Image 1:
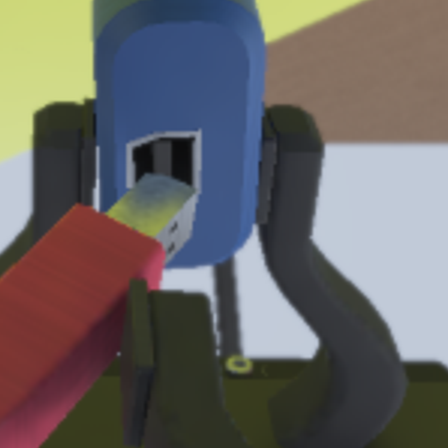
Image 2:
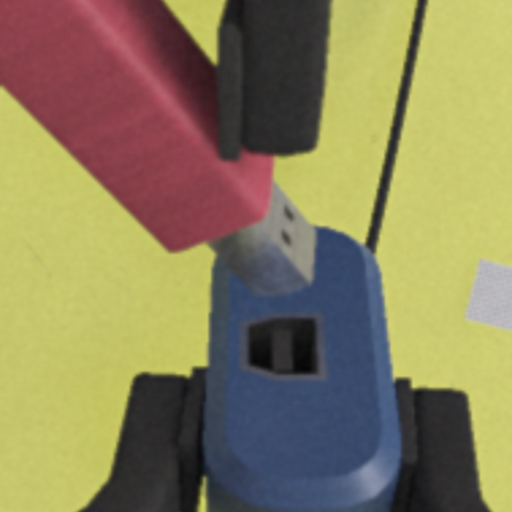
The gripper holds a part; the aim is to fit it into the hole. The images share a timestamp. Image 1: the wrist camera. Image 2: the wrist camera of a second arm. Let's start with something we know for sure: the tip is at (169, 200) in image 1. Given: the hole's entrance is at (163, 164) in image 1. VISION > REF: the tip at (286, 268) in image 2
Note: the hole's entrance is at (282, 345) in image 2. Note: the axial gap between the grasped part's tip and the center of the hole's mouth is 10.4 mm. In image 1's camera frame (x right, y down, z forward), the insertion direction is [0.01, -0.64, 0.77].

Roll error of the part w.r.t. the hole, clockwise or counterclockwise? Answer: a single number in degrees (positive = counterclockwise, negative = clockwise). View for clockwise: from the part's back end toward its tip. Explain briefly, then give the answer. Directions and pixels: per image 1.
Across its tip, its midline runs from (145, 189) to (195, 212)
Matched to the hole, that would run from (144, 191) to (195, 210)
So it's rolled about 7° clockwise
Answer: -7
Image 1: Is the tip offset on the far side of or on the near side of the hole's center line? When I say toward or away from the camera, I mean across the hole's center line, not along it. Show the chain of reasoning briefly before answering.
Image 1: tip at (169, 200), hole at (163, 164)
Image 2: tip at (286, 268), hole at (282, 345)
Let g be the gap along the axis, d the offset away from image 1's camera, and s the offset to the right in image 1
s ≈ 0.3 mm
In image 1 it looks 4.6 mm out along the axis: 0.6 g + 0.8 d = 4.6
In image 2 it looks 8.5 mm out along the axis: 0.67 g - 0.73 d + 0.1 s = 8.5
Solving: g = 10.4 mm, d = -2.1 mm
Answer: near side
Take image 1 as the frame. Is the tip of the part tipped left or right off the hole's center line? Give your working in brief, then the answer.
Tip at (169, 200)
30 mm back along its center line: (30, 350)
If it were straight, that would be at (189, 376)
The difference has a component of 157.3 px left
At about 9.34 px/mm, that's 157.3 / 9.34 = 16.8 mm
Its back end leans asin(16.8 / 30) = 34° that way, so its tip points right
Answer: right
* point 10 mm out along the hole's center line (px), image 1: (168, 211)
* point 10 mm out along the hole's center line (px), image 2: (285, 284)
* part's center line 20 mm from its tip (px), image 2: (178, 146)
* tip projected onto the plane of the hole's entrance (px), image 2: (283, 332)
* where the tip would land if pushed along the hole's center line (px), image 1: (164, 152)
